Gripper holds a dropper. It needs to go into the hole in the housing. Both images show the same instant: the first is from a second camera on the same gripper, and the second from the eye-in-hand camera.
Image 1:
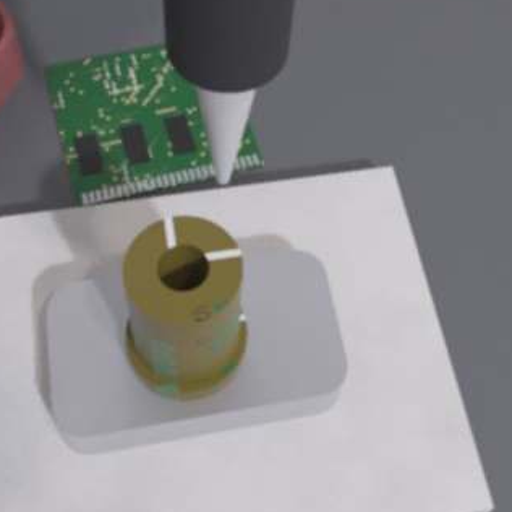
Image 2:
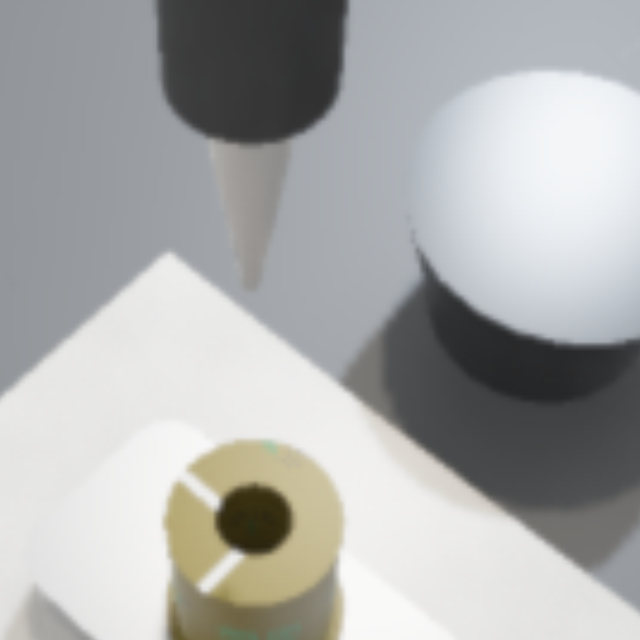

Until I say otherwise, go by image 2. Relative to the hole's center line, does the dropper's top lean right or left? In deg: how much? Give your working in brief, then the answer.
Bottom at (251, 283)
30 mm back along its center line: (251, 107)
If it were straight, that would be at (251, 109)
The difference has a component of 0.3 px left
At about 10.64 px/mm, that's 0.3 / 10.64 = 0.0 mm
Its top leans asin(0.0 / 30) = 0° that way
Answer: 0°
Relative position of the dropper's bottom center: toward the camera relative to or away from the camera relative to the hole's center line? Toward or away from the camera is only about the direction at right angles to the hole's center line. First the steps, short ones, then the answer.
Image 2: bottom at (251, 283), hole at (254, 519)
Image 1: bottom at (222, 178), hole at (183, 267)
Let g be the gap along the axis, d the offset away from image 2's camera, and s the offset to the right in image 2
s ≈ -0.3 mm
In image 2 it looks 26.1 mm out along the axis: 0.39 g + 0.92 d = 26.1
In image 1 it looks 14.0 mm out along the axis: 0.45 g - 0.61 d - 0.66 s = 14.0
Solving: g = 43.9 mm, d = 9.8 mm
Answer: away
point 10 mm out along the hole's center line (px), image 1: (182, 245)
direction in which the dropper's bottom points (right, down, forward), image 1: [-0.10, 0.55, 0.83]
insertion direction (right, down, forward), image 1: [-0.09, 0.56, 0.83]
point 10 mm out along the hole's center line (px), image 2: (254, 489)
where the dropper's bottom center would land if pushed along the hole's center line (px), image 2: (251, 456)
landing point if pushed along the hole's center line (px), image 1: (220, 293)
